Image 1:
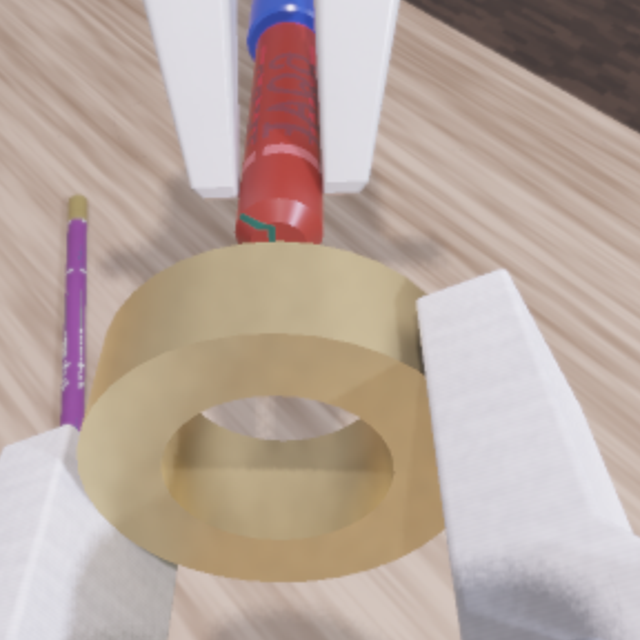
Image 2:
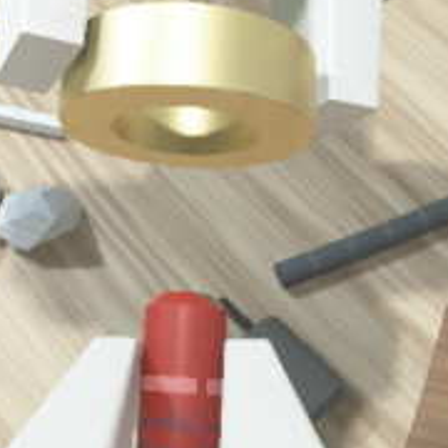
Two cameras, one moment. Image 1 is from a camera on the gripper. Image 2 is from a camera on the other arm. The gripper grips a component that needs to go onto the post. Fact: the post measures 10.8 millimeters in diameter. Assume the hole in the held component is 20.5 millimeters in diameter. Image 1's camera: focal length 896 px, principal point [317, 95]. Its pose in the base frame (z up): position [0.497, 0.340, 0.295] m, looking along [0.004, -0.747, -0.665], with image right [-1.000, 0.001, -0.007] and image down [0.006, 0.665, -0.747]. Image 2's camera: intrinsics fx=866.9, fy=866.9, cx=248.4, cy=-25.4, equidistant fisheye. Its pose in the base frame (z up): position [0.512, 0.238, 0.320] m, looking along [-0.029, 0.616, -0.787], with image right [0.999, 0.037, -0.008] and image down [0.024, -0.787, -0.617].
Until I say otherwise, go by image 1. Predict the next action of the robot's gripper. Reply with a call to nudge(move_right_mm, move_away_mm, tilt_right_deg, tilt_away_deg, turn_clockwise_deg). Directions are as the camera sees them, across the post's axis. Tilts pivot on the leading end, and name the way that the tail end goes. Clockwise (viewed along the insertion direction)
nudge(-1.1, 2.5, 0, 0, 0)
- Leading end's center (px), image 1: [281, 374]
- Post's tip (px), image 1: [278, 243]
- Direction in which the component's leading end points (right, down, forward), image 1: [0.00, -0.54, 0.84]
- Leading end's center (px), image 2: [185, 133]
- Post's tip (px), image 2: [187, 294]
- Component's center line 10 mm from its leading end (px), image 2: [190, 65]
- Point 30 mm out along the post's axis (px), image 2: [199, 83]
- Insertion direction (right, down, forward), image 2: [-0.03, 0.87, -0.48]
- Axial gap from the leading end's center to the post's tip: 21.7 mm
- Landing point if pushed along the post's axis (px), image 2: [176, 291]
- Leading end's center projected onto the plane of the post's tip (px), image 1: [288, 228]
